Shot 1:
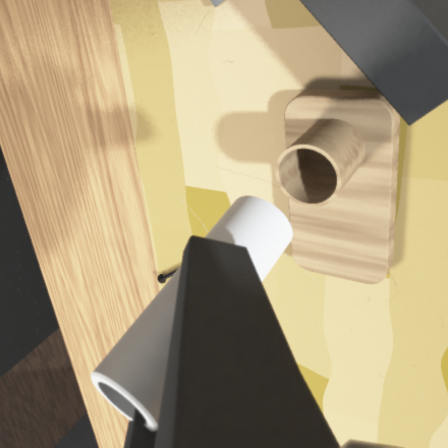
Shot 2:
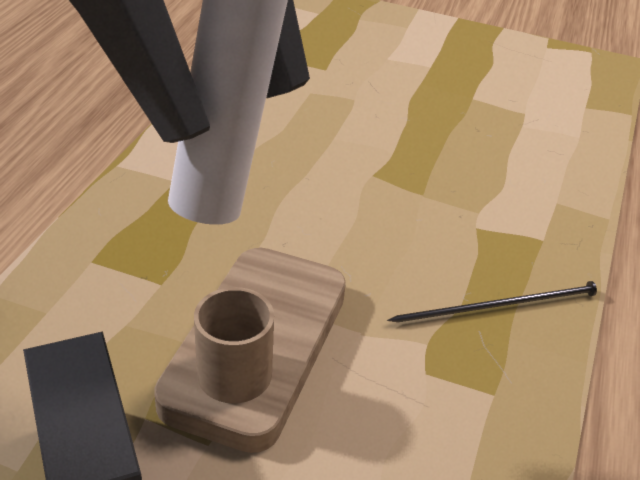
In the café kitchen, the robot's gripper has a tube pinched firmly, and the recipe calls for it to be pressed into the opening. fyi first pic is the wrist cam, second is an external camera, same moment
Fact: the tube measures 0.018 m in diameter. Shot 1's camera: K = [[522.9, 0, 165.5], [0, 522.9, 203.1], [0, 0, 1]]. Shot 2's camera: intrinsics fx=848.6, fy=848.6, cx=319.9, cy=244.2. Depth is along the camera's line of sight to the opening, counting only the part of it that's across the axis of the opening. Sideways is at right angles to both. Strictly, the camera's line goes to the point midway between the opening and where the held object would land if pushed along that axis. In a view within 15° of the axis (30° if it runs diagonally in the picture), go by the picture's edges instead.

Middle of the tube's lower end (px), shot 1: (261,221)
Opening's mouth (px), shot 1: (307,176)
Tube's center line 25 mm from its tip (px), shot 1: (209,289)
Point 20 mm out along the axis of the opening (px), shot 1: (282,203)
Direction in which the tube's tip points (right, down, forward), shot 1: [0.59, -0.63, 0.50]
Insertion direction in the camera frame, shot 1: [0.57, -0.44, 0.69]
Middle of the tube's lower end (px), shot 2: (204,206)
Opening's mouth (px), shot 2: (234,315)
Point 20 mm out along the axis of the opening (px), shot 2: (233,263)
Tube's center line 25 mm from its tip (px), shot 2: (223,112)
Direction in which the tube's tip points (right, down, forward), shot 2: [-0.24, 0.85, 0.47]
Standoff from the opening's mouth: 43 mm
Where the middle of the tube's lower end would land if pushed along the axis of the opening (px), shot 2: (209,326)
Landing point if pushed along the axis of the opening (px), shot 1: (320,159)
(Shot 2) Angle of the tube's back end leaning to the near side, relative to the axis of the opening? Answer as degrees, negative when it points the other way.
-11
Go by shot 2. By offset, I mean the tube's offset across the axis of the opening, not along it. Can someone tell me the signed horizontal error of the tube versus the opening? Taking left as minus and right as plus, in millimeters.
-7 mm
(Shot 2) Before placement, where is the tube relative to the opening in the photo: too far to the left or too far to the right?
It's too far to the left.
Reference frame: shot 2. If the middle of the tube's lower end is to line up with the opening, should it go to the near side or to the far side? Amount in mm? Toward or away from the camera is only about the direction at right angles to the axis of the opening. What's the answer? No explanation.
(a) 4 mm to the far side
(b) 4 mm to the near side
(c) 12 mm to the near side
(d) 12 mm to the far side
a
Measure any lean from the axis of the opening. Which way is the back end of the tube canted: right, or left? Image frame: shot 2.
It's canted right.
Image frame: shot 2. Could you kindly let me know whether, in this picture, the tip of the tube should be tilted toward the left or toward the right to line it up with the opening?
The tip should be tilted toward the right.
